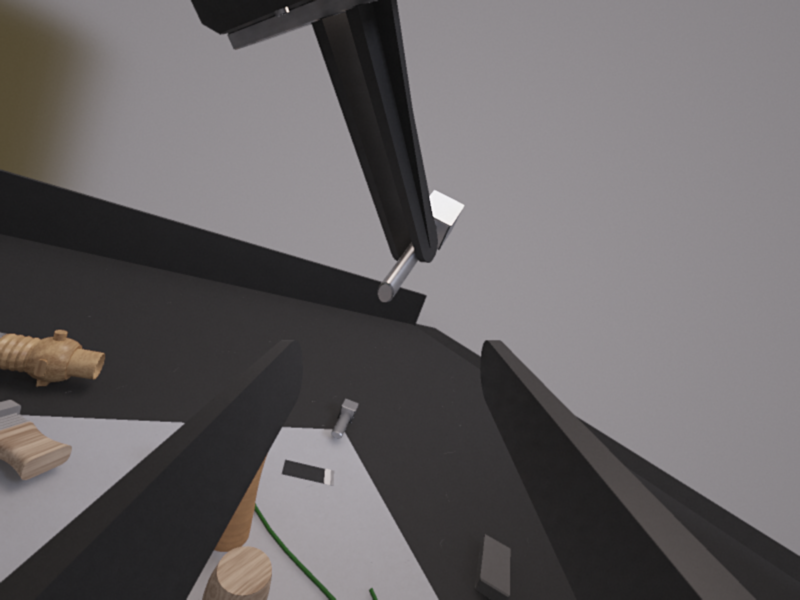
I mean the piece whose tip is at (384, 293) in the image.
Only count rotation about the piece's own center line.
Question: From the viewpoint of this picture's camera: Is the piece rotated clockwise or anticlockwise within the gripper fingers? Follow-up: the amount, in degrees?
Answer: clockwise, 31.6 deg

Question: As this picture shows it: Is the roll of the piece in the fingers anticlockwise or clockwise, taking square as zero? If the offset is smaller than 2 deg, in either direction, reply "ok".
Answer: clockwise

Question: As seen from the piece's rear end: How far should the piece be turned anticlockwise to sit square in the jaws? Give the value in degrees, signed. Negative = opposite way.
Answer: -31.6

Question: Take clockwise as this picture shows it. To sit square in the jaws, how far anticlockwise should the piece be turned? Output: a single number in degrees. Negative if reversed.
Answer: 31.6
